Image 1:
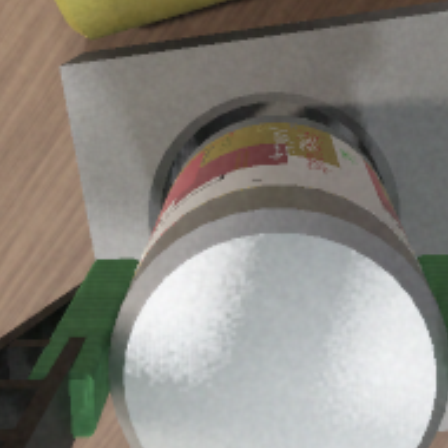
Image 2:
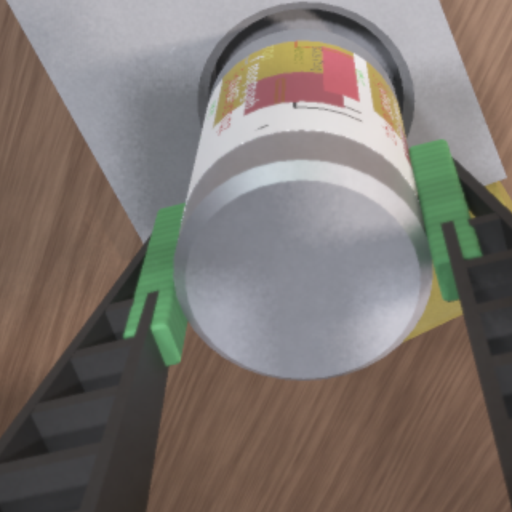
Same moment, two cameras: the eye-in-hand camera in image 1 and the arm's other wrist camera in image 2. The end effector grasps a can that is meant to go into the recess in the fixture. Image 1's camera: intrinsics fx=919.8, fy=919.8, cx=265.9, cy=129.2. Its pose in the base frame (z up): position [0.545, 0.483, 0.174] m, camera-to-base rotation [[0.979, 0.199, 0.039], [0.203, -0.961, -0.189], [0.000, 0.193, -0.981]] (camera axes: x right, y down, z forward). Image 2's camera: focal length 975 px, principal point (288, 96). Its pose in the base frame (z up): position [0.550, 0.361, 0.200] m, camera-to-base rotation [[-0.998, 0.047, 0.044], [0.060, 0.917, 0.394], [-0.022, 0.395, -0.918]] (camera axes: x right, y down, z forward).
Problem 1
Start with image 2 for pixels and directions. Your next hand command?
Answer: It's lined up and straight, so slide it straight in.
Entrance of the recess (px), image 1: (274, 216)
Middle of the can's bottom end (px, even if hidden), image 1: (277, 221)
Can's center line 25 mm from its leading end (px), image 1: (278, 273)
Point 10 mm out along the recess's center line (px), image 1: (274, 234)
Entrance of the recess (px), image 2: (305, 105)
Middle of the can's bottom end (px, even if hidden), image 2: (303, 115)
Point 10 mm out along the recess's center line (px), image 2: (305, 126)
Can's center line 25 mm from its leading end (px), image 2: (302, 174)
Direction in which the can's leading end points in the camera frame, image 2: [0.02, -0.39, 0.92]
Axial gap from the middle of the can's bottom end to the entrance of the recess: 4 mm
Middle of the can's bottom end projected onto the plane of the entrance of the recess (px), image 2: (303, 107)
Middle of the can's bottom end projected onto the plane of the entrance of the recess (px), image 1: (277, 215)
